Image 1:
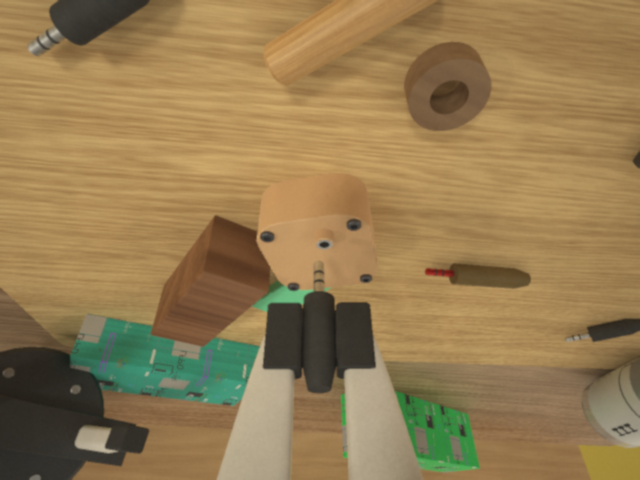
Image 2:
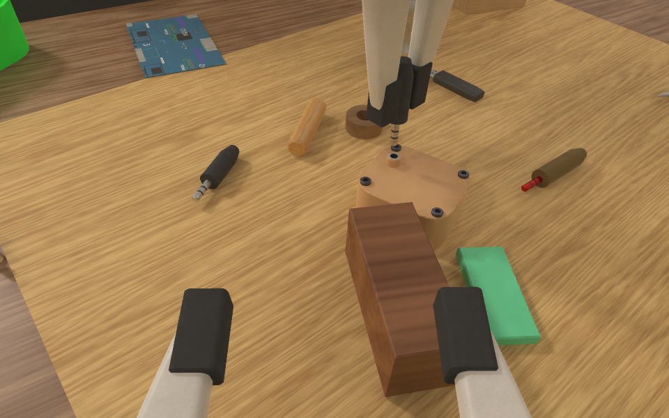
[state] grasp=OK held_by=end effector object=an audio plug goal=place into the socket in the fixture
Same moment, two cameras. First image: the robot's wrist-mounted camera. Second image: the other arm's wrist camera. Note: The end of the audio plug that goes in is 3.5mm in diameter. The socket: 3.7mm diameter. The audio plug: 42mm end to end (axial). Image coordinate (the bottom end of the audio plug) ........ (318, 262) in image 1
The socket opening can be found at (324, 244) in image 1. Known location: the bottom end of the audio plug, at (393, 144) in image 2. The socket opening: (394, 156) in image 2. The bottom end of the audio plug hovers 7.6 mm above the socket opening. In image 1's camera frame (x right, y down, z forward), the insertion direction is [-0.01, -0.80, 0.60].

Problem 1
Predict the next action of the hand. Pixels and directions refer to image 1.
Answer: Swing the audio plug's rear end 2 degrees away from the viewer, pivoting on its tip. Shift the audio plug 1.9 mm to the right. Then guide it straight in.
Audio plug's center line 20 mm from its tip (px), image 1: (319, 316)
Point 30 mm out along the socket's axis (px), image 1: (325, 325)
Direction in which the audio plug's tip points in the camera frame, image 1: [0.00, -0.77, 0.63]
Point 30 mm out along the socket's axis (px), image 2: (403, 101)
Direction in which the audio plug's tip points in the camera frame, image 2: [-0.02, 0.73, 0.68]
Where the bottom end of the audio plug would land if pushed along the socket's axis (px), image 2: (391, 157)
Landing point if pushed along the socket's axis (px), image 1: (318, 244)
